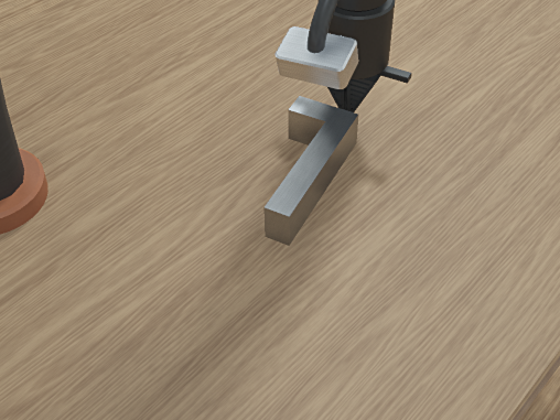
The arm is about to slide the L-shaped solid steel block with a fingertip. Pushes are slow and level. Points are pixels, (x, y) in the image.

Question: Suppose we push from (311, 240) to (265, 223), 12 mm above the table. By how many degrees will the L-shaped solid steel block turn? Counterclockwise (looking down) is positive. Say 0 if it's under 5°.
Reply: -22
